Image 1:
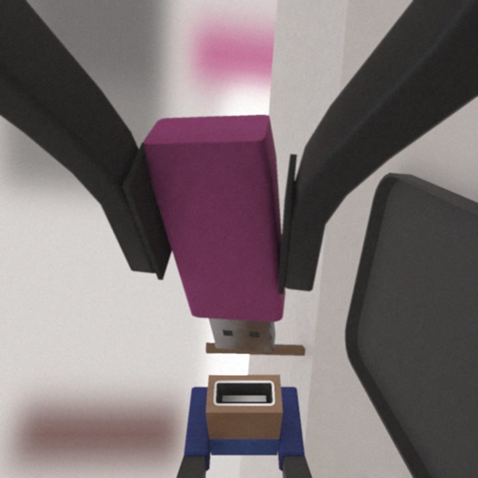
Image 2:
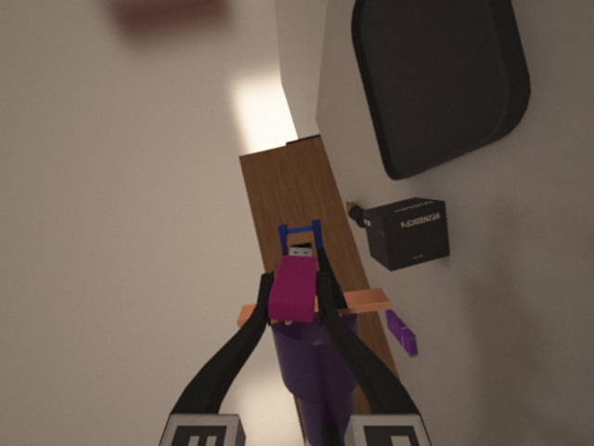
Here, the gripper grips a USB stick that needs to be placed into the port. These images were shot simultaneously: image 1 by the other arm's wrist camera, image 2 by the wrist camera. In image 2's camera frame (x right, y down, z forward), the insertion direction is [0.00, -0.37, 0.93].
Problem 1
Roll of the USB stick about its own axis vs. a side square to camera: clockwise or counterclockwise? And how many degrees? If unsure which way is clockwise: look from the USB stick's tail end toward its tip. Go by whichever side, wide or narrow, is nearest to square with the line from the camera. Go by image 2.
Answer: 9° counterclockwise
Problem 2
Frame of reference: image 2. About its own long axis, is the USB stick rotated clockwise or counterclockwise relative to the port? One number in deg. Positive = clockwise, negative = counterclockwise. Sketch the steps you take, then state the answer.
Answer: Across its tip, its midline runs from (290, 250) to (312, 252)
Matched to the port, that would run from (290, 252) to (312, 250)
So it's rolled about 9° clockwise
=> +9
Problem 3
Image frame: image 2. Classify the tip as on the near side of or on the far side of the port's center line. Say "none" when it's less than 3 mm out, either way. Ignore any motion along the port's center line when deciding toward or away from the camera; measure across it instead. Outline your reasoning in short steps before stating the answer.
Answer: Image 2: tip at (301, 251), port at (301, 247)
Image 1: tip at (245, 341), port at (244, 393)
Let g be the gap along the axis, d the offset away from image 2's camera, and s the offset to the right in image 2
s ≈ 0.0 mm
In image 2 it looks 2.0 mm out along the axis: 0.44 g + 0.9 d = 2.0
In image 1 it looks 10.0 mm out along the axis: 0.48 g - 0.88 d - 0.08 s = 10.0
Solving: g = 13.1 mm, d = -4.2 mm
=> Near side
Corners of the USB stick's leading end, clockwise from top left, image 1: (220, 331), (275, 334), (273, 352), (215, 348)
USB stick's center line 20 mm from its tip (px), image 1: (233, 274)
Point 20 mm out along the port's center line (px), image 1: (244, 339)
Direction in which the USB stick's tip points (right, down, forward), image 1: [0.11, 0.75, 0.65]
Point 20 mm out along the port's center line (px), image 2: (302, 264)
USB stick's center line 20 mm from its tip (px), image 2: (298, 271)
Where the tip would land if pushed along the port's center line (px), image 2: (301, 241)
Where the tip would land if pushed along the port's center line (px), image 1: (245, 375)
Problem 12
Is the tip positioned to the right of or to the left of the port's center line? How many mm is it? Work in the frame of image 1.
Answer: 0.3 mm right
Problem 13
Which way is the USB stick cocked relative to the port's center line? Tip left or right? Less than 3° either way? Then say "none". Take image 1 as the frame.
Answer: Right
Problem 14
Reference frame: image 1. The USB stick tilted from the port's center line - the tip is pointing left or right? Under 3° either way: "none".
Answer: Right
